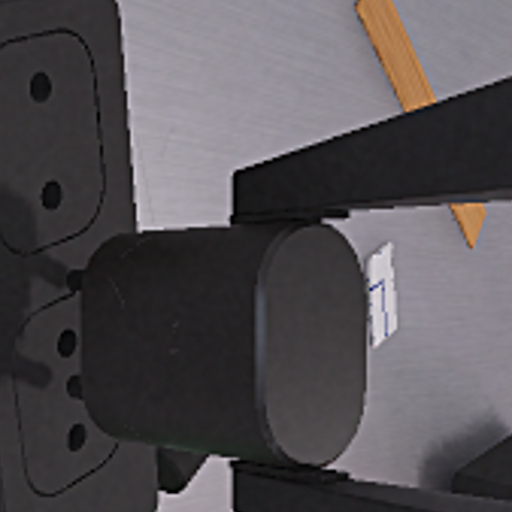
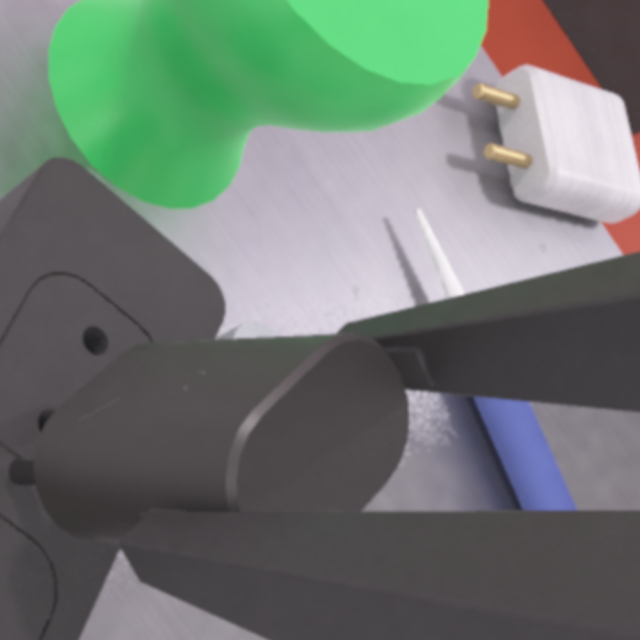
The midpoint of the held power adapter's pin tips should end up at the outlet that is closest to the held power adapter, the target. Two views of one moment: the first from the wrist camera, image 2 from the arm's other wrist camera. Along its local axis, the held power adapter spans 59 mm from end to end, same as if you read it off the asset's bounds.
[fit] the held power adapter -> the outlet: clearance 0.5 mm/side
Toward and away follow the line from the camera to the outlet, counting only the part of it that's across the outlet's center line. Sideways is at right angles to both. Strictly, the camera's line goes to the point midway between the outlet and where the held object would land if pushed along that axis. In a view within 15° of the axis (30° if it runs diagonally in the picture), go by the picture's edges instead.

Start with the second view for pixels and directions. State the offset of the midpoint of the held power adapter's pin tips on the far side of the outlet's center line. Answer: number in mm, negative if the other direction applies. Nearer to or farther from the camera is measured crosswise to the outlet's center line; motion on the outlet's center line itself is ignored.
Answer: -10.2
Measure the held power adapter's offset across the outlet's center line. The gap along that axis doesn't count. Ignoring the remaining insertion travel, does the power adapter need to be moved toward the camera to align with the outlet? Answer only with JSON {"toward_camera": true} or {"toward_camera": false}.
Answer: {"toward_camera": false}
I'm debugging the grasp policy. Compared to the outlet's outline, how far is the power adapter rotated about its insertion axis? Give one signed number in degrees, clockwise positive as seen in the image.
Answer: 16.7°
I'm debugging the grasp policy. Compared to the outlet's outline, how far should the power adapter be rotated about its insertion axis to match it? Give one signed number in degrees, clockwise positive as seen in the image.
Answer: -16.7°
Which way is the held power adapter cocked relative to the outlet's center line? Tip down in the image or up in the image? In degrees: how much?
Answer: 16.4° up
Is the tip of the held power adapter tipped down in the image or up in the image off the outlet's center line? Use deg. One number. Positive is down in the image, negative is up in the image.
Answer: -16.4
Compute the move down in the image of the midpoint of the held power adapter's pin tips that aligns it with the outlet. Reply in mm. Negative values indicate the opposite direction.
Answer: -6.7
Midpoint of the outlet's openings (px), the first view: x=72, y=391
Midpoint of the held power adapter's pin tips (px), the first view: x=74, y=333
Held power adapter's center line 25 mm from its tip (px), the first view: x=162, y=337
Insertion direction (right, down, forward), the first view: [-0.77, -0.14, 0.62]
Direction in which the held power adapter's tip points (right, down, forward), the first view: [-0.59, 0.00, 0.81]
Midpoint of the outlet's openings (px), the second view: x=74, y=381
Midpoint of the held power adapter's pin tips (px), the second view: x=58, y=436
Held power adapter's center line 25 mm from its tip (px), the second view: x=155, y=440
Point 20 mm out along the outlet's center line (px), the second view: x=141, y=344
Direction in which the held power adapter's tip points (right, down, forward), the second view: [-0.59, 0.00, 0.81]
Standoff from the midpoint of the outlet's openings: 2.8 mm
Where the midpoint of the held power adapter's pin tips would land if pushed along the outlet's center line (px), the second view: x=49, y=440
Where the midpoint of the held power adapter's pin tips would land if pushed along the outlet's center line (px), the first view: x=62, y=331
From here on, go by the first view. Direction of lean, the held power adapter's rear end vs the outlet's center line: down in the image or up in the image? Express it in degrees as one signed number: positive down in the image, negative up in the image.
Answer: -4.7
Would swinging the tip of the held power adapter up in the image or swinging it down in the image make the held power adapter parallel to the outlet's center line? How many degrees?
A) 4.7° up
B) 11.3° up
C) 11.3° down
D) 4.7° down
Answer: A
